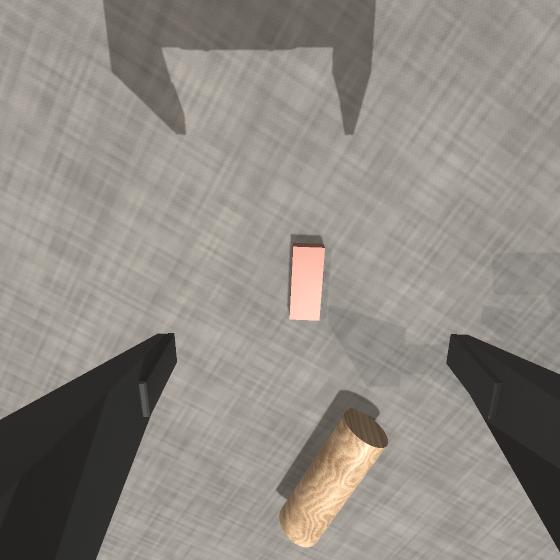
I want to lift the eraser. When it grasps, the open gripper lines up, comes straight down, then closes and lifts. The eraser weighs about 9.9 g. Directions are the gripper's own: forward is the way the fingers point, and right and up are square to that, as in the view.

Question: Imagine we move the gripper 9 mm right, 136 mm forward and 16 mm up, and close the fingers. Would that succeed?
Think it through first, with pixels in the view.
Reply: Open fingertips: (241, 226) and (382, 226)
Their height above the table: 6 mm
Way in: clear.
Between the pads: nothing. They close 7 mm to the side of it.
Answer: No.

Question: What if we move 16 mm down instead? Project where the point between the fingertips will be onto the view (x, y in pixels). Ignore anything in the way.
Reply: (310, 388)

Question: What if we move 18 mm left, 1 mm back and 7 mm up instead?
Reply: (258, 331)
